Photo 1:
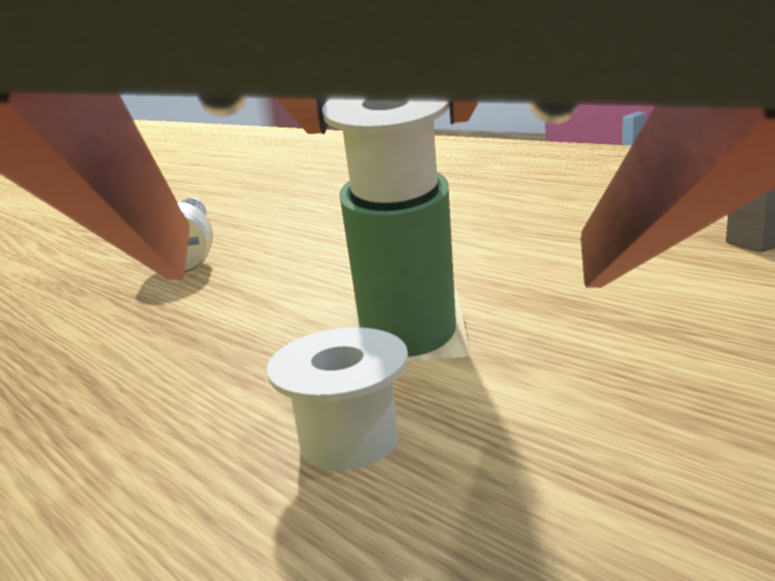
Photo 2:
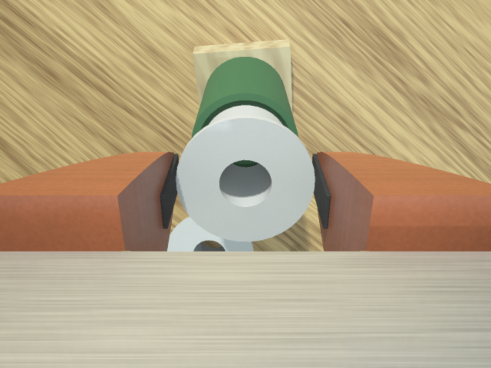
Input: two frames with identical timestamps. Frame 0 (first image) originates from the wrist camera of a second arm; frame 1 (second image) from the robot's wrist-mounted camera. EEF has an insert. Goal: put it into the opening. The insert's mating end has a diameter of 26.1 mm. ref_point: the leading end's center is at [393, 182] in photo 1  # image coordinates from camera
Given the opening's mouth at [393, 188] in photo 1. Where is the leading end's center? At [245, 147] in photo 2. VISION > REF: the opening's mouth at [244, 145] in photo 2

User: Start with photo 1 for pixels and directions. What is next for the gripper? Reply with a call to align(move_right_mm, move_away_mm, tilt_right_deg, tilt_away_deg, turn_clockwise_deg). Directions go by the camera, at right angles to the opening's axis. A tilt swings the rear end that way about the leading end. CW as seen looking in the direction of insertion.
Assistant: align(-0.2, -0.4, 0, 0, 0)
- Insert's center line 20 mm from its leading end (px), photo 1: [387, 117]
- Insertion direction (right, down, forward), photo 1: [0.10, 0.83, 0.56]
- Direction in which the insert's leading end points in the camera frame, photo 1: [0.10, 0.82, 0.56]
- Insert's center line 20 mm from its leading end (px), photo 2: [245, 176]
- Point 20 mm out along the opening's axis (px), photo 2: [244, 174]
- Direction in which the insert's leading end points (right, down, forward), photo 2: [0.00, -0.45, 0.89]
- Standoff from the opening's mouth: 0.2 cm
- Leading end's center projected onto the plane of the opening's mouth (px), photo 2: [245, 144]
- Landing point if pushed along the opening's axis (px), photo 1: [394, 188]
